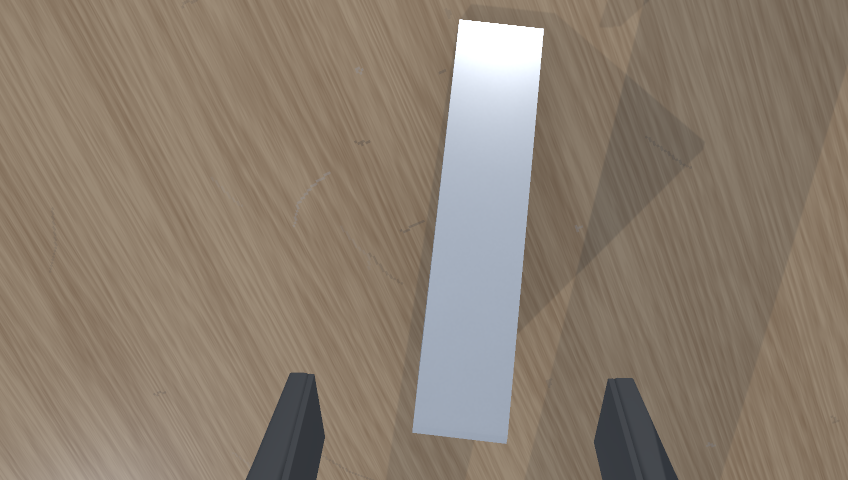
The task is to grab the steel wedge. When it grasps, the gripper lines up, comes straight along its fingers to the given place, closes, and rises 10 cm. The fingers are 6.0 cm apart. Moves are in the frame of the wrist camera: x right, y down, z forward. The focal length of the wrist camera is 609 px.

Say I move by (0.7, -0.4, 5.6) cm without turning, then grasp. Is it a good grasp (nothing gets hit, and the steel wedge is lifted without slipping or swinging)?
Yes.

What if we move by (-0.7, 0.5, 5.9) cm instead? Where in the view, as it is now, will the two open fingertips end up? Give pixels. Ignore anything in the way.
(331, 369) and (523, 372)

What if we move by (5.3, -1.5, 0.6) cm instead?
(558, 330) and (829, 333)

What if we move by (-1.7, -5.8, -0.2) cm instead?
(240, 136) and (521, 136)

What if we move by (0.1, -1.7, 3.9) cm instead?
(346, 306) and (561, 309)

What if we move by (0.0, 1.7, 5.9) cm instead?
(352, 407) and (545, 411)
